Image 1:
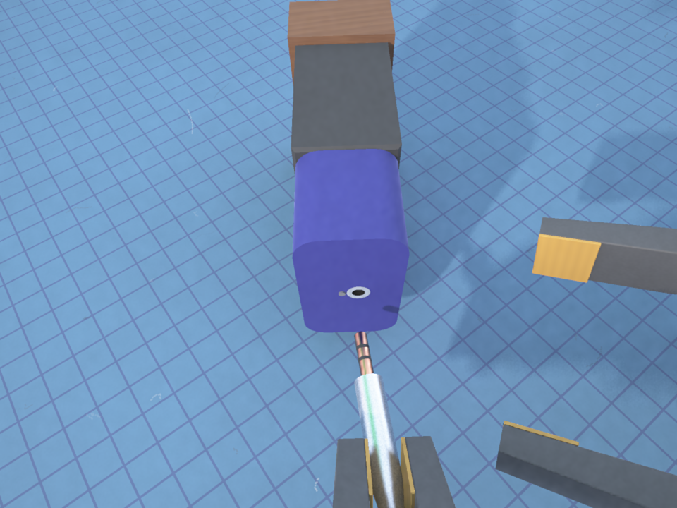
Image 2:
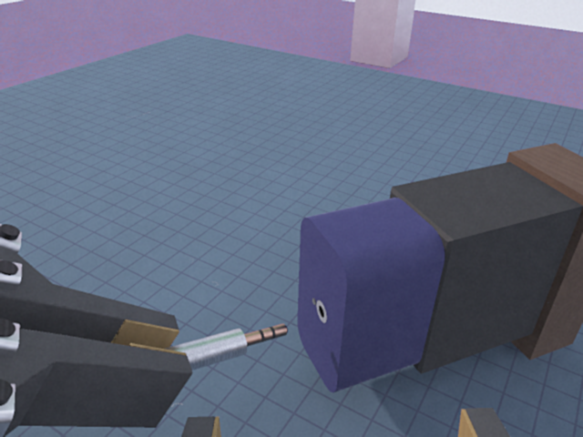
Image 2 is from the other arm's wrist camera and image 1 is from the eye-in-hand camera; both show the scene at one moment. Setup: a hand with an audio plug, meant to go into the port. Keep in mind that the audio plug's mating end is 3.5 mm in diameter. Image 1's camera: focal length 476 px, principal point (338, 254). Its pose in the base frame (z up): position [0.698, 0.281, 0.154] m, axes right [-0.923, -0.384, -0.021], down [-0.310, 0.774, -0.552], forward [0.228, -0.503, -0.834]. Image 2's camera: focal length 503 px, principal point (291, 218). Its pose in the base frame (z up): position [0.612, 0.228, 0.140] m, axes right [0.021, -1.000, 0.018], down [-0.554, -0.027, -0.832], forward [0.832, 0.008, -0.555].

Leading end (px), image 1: (360, 333)
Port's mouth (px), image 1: (358, 292)
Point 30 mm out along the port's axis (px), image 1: (364, 398)
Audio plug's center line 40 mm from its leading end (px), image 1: (388, 489)
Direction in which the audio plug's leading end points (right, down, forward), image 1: [-0.12, -0.75, 0.65]
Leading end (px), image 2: (285, 328)
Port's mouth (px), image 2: (321, 311)
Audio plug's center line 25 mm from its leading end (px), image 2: (203, 352)
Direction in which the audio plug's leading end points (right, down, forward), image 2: [0.87, -0.14, 0.48]
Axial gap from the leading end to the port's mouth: 11.3 mm
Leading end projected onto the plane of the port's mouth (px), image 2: (321, 318)
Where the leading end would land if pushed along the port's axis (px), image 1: (358, 297)

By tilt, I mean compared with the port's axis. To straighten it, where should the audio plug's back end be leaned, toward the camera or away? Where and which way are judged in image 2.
It should be leaned away from the camera.

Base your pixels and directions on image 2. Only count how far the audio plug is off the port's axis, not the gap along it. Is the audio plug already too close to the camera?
No

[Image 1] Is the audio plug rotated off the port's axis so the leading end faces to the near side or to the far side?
Far side
